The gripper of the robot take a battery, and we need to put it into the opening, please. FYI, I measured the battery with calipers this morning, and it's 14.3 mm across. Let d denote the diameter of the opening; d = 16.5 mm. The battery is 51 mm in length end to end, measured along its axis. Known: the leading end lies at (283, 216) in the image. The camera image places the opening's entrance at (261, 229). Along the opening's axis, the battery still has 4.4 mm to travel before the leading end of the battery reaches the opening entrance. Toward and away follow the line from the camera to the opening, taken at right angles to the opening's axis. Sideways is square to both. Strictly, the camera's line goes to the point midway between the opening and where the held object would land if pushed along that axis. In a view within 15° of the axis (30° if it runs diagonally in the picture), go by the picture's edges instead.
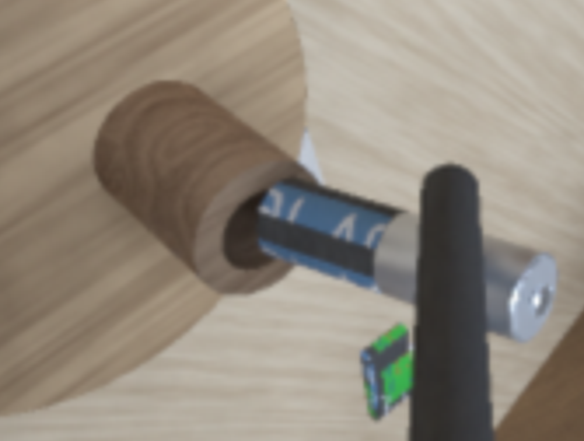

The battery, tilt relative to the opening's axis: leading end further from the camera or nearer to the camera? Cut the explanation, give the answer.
Nearer
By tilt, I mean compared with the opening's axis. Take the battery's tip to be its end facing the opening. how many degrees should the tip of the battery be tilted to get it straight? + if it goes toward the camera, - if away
-4°
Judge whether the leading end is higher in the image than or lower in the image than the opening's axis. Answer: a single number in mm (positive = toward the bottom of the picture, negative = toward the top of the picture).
-4.3
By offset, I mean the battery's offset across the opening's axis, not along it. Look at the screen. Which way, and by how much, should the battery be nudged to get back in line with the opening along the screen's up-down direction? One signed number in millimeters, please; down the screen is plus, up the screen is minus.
+4.3 mm
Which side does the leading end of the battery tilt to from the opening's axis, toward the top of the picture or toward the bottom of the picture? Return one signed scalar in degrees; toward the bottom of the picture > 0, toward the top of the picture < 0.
16
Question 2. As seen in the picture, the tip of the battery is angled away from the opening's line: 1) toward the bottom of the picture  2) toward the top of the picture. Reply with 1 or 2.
1
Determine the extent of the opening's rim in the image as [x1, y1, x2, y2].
[221, 188, 299, 270]
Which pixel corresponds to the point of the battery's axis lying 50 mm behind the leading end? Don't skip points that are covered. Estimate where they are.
(536, 298)
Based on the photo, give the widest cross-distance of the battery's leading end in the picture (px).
82 px
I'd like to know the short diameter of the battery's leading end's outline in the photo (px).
51 px
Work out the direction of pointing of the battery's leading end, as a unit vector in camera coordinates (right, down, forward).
[-0.84, -0.24, 0.49]
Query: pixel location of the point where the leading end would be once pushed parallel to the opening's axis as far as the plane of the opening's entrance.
(269, 205)
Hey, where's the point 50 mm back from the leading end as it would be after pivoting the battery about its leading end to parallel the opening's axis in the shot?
(480, 373)
